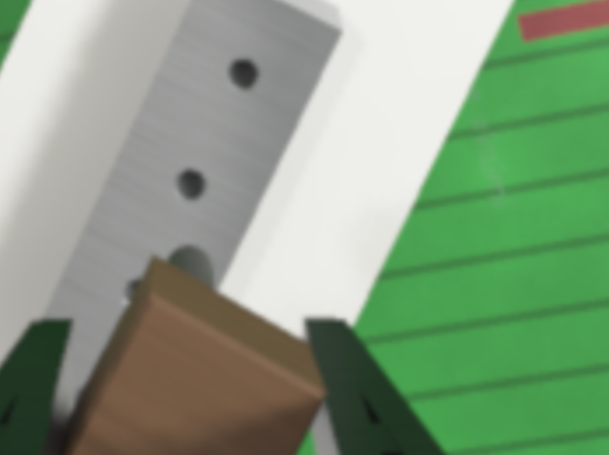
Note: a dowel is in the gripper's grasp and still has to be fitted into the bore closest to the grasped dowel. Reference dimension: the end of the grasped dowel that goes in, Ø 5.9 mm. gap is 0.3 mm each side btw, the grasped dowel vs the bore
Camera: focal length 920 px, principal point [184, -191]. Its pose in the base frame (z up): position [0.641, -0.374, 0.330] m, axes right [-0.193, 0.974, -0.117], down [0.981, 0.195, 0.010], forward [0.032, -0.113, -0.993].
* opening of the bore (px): [243, 74]
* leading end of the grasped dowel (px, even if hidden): [188, 267]
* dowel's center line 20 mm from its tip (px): [189, 346]
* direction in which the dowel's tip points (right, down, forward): [0.00, 0.10, 1.00]
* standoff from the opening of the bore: 83.5 mm
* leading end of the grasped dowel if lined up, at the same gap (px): [206, 276]
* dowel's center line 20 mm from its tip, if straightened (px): [166, 367]
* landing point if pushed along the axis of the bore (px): [232, 69]
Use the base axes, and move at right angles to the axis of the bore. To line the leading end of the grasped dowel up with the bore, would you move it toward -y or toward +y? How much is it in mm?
2.3 mm +y
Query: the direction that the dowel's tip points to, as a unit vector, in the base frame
[0.13, -0.09, -0.99]
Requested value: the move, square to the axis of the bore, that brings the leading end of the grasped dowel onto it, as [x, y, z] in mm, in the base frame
[0.5, 2.3, 0.0]
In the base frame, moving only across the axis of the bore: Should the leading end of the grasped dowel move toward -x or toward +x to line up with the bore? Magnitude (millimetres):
0.5 mm +x
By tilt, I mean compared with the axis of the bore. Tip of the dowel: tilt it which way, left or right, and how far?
5° to the right
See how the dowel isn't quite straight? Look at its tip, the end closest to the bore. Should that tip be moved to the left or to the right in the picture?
Right
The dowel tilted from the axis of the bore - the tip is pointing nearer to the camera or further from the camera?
further
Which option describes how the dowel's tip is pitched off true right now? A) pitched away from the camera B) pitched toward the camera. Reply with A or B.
A
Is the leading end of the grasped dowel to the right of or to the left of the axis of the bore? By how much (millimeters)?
2.3 mm left
